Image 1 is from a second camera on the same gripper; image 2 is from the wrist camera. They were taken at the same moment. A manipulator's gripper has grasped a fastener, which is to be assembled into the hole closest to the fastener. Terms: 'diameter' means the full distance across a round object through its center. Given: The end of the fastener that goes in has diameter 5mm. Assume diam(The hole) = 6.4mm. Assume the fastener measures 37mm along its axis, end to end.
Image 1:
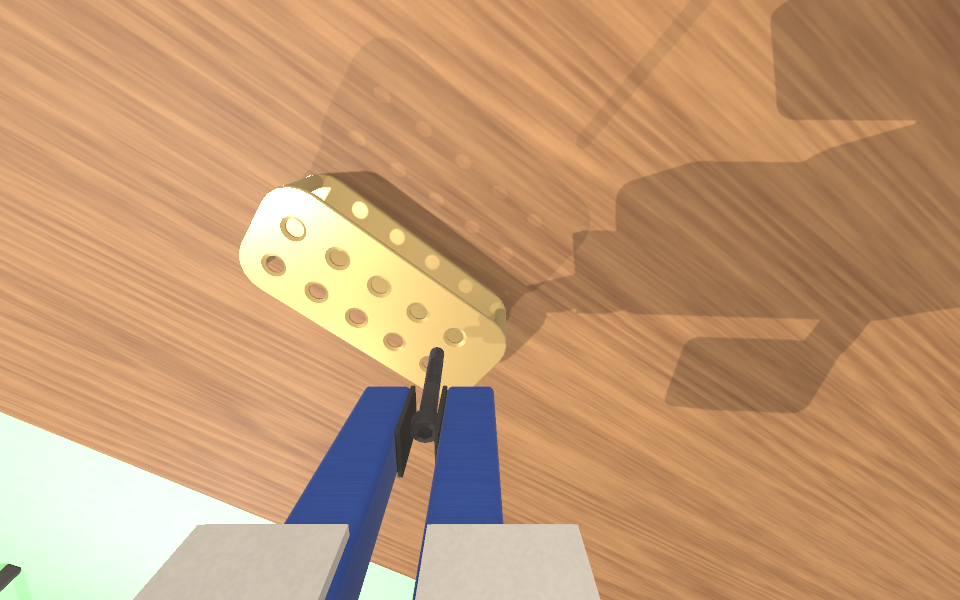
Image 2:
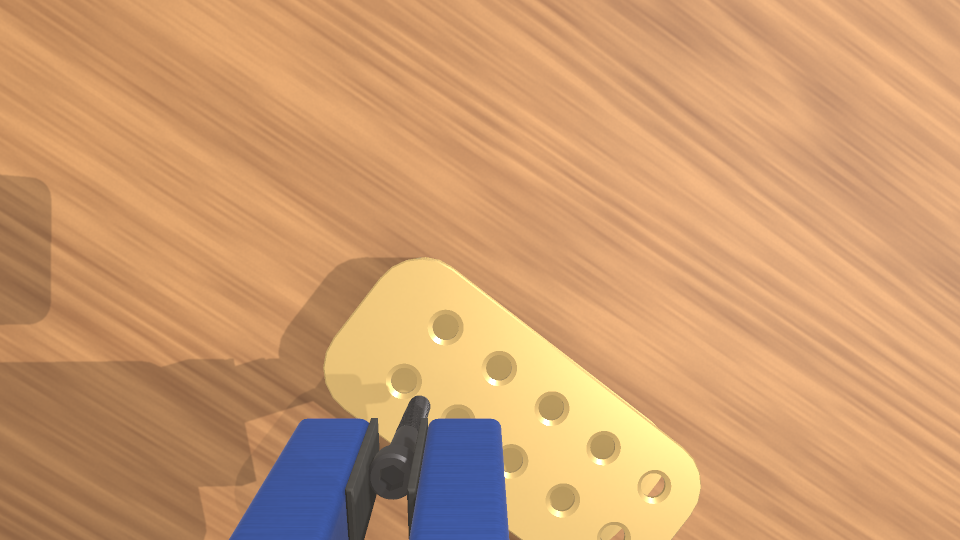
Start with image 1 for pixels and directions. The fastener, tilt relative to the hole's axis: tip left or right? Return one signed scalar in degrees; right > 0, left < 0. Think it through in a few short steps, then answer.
Tip at (437, 352)
30 mm back along its center line: (427, 414)
If it were straight, that would be at (419, 418)
The difference has a component of 7.1 px right
At about 3.72 px/mm, that's 7.1 / 3.72 = 1.9 mm
Its tail end leans asin(1.9 / 30) = 4° that way, so its tip points left
Answer: -4
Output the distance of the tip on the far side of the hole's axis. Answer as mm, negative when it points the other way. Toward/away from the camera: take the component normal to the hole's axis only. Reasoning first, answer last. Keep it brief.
Image 1: tip at (437, 352), hole at (454, 337)
Image 2: tip at (419, 405), hole at (403, 381)
Let g be the gap along the axis, d the offset away from image 1's camera, and s the offset to the right in image 1
s ≈ -4.9 mm
In image 1 it looks 6.3 mm out along the axis: 0.56 g + 0.83 d + 0.03 s = 6.3
In image 2 it looks 4.0 mm out along the axis: 0.23 g - 0.97 d + 0.08 s = 4.0
Solving: g = 13.5 mm, d = -1.3 mm
Answer: -1.3
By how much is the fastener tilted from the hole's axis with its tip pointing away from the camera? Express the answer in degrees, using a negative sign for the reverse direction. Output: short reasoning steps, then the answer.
If it were straight, the fastener would be seen about 37° from end-on
It's seen about 33° from end-on
Its tail end leans 37 - 33 = 4° towards the camera, so its tip points away from the camera
Answer: 4
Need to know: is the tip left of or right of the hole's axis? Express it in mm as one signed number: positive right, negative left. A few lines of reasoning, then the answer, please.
Tip at (437, 352), hole at (454, 337)
Gap along the axis ≈ 13.4 mm
Pushed straight in, it lands at (442, 331)
Its miss has a component of 13.0 px left
Scale that way ≈ 2.66 px/mm
Offset = 13.0 / 2.66 = 4.9 mm
Answer: -4.9
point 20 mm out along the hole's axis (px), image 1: (447, 371)
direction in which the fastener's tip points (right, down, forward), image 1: [-0.02, -0.42, 0.91]
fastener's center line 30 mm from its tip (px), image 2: (398, 460)
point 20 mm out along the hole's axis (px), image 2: (397, 402)
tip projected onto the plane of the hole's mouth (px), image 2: (422, 391)
